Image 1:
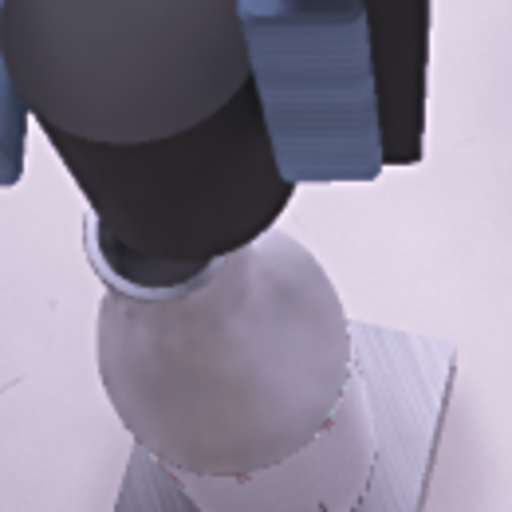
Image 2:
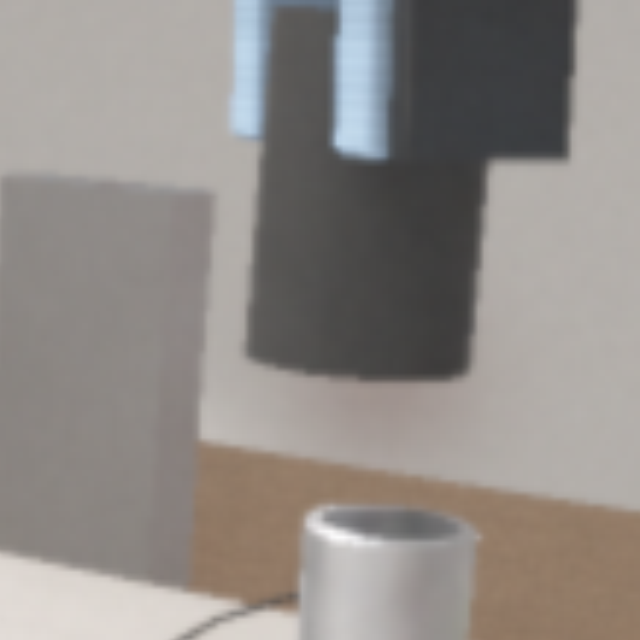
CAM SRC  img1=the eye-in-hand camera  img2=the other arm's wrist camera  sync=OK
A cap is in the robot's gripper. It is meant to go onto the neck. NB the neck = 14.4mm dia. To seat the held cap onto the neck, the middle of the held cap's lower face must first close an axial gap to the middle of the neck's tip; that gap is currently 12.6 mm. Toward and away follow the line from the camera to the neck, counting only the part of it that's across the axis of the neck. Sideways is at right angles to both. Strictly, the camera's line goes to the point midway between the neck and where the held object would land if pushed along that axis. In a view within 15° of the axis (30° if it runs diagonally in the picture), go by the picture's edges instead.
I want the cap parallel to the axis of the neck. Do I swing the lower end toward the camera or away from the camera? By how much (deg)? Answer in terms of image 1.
0°
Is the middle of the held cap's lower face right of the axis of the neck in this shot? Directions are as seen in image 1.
yes
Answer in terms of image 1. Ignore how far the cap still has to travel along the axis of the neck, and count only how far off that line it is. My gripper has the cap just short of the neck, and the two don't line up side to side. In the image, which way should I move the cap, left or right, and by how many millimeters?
Left, 5 mm
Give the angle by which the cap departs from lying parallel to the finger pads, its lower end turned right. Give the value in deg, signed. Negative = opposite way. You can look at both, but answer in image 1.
0
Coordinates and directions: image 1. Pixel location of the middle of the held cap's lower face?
(192,155)
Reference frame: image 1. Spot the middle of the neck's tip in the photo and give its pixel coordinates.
(160,226)
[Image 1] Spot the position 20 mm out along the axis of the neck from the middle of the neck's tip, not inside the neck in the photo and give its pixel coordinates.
(120,152)
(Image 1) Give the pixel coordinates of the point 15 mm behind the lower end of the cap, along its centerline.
(164,90)
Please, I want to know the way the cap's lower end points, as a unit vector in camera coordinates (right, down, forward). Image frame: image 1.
[0.04, 0.38, 0.92]
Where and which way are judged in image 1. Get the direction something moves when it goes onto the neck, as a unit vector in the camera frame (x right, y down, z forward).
[0.04, 0.38, 0.92]
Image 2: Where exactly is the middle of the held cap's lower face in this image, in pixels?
(357,363)
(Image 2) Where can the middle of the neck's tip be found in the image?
(391,522)
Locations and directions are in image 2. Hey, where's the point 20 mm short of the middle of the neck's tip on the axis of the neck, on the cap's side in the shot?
(411,283)
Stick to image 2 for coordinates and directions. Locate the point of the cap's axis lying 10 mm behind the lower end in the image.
(367,244)
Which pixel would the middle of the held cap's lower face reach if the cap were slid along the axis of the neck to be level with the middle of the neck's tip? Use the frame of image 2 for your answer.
(345,509)
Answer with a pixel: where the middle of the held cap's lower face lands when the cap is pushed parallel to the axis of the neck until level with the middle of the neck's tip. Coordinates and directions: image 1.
(212,201)
